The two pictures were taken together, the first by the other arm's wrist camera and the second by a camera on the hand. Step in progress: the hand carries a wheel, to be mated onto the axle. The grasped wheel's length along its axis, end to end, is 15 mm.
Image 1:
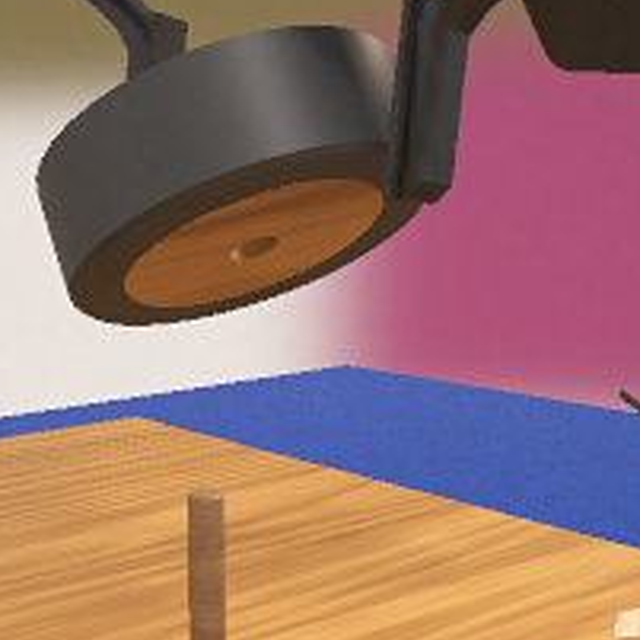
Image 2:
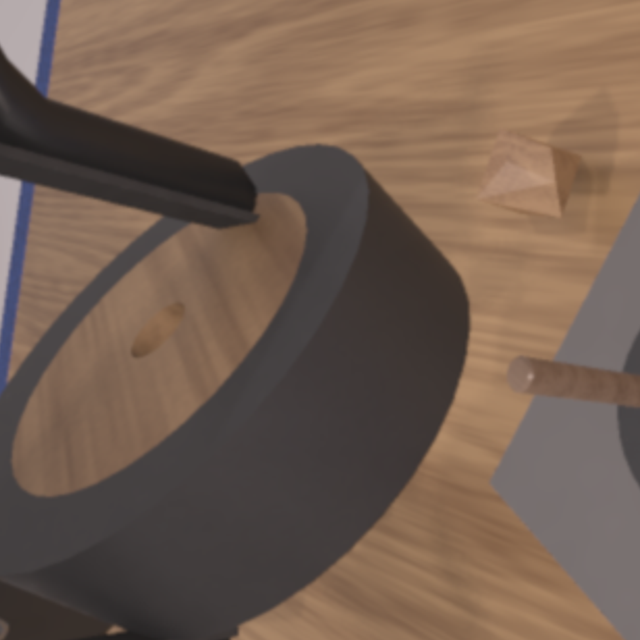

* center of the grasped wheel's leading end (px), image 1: (254, 248)
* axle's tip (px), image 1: (205, 492)
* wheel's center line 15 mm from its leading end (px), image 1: (217, 141)
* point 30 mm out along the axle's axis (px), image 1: (203, 265)
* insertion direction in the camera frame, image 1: [0.02, 0.98, 0.20]
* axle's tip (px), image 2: (517, 373)
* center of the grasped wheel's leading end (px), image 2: (285, 420)
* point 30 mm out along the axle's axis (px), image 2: (311, 344)
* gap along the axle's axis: 32 mm
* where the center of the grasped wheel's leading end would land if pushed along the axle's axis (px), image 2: (515, 435)
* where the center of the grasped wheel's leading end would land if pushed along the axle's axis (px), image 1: (255, 502)
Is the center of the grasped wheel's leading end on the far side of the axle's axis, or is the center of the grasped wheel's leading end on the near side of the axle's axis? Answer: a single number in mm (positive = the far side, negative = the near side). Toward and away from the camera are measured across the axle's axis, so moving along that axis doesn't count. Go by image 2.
-1
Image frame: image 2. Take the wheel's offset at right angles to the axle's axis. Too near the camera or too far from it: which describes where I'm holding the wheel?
Too near the camera.
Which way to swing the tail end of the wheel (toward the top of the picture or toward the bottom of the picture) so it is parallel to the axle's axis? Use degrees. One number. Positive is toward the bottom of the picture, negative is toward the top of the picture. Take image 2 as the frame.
29.3
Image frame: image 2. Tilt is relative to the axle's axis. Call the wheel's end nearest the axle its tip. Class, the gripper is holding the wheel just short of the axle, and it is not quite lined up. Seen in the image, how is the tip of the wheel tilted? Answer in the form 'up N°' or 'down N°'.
down 29.3°
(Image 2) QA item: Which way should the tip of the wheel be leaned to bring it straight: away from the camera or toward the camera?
The tip should be leaned 3.8° toward the camera.
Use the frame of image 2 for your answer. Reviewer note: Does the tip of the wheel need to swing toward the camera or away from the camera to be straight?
The tip needs to swing 3.8° toward the camera.
